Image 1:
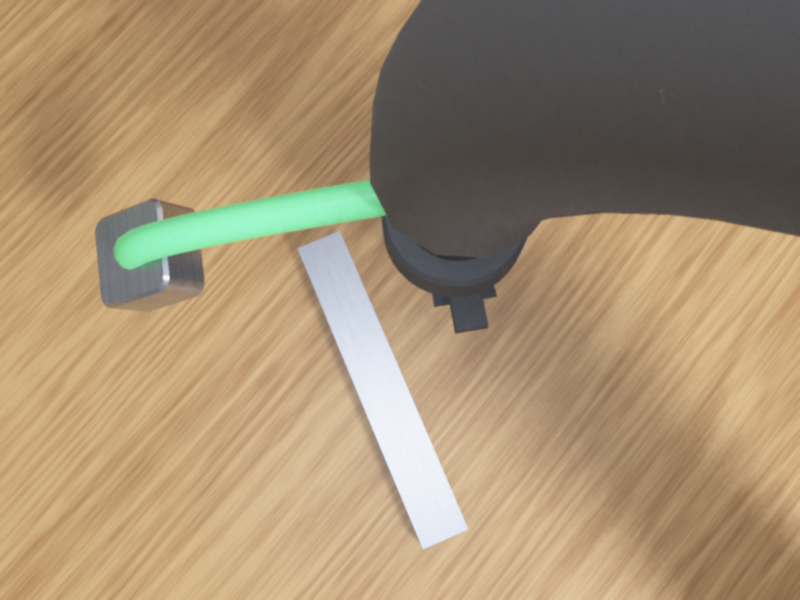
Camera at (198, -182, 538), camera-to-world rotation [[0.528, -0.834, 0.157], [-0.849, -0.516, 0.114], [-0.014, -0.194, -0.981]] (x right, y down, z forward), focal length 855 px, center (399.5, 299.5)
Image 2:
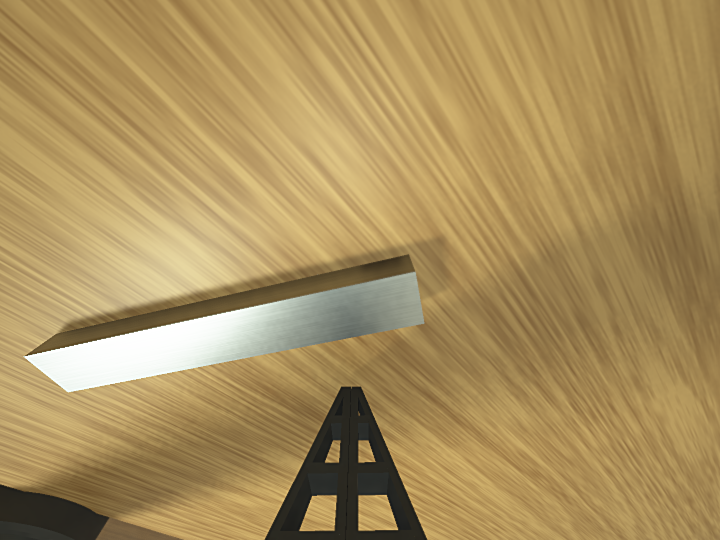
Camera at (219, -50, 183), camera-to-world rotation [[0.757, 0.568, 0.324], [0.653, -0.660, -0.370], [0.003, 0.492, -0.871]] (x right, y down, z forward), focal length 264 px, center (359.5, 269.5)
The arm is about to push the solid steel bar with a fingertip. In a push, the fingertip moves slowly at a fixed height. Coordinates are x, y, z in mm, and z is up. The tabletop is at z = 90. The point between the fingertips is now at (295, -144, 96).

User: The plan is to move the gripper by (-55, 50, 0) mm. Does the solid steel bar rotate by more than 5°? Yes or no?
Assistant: Yes

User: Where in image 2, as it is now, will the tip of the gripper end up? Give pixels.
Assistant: (324, 266)

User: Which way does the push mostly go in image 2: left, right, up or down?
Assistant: up

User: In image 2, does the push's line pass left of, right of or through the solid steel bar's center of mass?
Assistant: Right of it

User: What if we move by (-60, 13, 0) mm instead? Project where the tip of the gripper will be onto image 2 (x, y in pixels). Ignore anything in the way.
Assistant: (260, 317)
